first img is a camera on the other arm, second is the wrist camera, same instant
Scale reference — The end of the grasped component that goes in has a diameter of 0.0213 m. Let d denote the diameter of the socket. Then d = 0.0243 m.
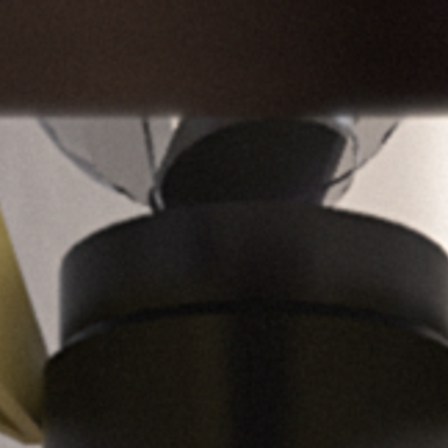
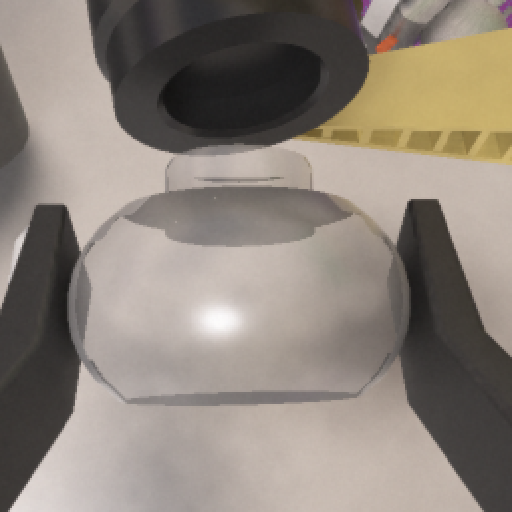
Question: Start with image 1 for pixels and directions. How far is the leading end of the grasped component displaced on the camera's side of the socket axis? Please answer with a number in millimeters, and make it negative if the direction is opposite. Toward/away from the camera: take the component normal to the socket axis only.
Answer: -3

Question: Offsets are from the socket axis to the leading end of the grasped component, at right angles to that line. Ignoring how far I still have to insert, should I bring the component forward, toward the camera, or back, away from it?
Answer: I should bring it forward.

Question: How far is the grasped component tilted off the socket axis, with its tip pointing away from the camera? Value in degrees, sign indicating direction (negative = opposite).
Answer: -10.5

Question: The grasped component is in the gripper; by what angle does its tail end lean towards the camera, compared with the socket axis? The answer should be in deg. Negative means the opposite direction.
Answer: -10.5

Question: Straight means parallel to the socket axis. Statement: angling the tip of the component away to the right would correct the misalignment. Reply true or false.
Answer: false

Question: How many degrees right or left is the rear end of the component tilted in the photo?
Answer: 9.3° left.

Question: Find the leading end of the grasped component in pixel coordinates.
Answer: (258, 183)

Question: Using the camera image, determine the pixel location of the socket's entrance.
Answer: (257, 282)

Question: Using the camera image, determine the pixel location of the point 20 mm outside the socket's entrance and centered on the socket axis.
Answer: (257, 81)

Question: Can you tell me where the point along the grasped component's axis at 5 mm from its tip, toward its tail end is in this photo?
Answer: (250, 139)

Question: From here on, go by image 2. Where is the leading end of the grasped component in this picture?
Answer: (238, 165)

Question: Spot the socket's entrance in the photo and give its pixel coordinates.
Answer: (244, 95)

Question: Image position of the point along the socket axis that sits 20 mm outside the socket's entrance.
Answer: (271, 217)

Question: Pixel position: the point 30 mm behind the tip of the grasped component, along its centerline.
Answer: (242, 376)

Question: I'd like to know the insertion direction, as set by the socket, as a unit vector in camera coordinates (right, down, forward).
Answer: [-0.21, -0.93, 0.31]

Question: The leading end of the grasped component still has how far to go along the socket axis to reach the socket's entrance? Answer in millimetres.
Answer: 11 mm

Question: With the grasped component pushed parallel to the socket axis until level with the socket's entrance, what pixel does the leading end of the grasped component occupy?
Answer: (224, 98)

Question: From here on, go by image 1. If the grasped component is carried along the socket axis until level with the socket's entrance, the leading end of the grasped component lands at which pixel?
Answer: (258, 292)
